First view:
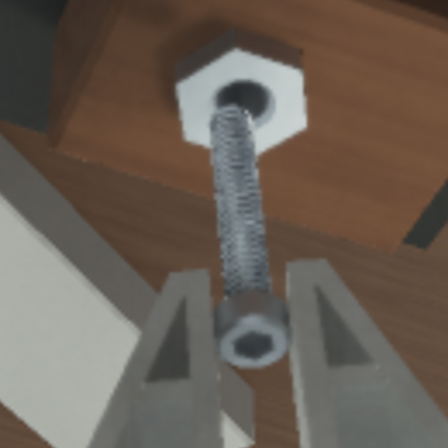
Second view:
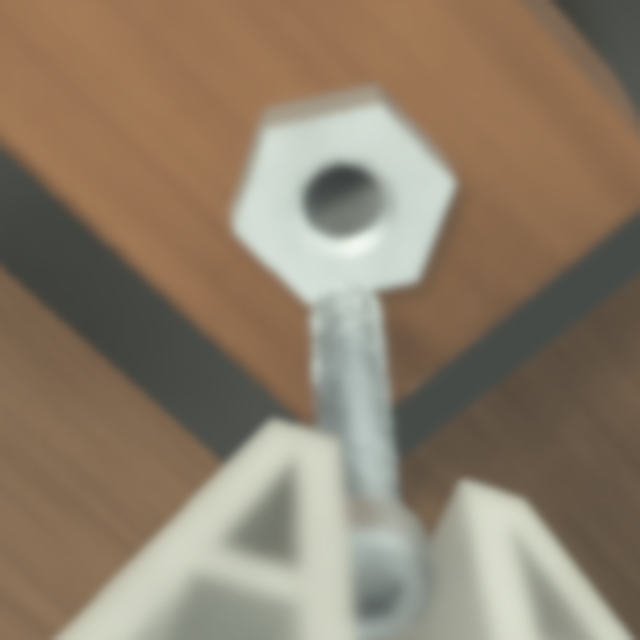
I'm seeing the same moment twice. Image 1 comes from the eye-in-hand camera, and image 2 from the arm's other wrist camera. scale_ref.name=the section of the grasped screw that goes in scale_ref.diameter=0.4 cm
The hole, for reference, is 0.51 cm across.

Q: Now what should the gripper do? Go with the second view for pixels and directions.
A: Tilt the grasped screw's rear end 2° to the right, pivoting on its tip. Move the grasped screw 0.9 mm to the right and 3.7 mm toward the viewer. Then slide it straight in.
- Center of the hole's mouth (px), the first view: [242, 106]
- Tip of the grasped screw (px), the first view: [230, 120]
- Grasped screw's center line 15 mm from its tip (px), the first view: [242, 233]
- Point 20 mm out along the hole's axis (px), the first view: [247, 253]
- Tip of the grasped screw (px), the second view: [345, 311]
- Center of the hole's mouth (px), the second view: [343, 206]
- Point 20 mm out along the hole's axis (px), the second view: [372, 368]
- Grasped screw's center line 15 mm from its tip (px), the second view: [354, 443]
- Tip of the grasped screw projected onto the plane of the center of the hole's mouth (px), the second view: [338, 264]
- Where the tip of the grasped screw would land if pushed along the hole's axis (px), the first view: [228, 76]
